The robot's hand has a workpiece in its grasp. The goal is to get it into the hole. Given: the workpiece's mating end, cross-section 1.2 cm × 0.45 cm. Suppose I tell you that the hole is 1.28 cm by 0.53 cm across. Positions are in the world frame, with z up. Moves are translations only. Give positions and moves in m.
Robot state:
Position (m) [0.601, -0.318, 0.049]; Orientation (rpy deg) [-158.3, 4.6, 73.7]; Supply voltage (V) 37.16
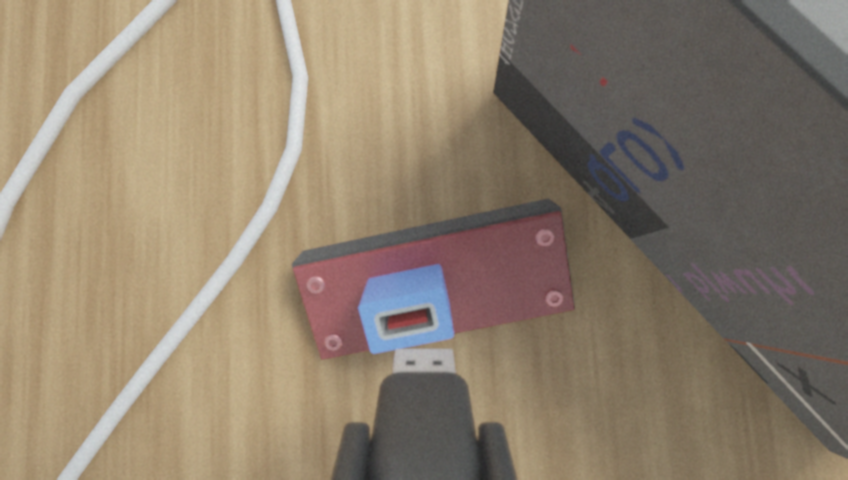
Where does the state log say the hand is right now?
[0.601, -0.318, 0.049]

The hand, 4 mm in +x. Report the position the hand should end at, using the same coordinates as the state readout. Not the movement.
[0.605, -0.318, 0.049]
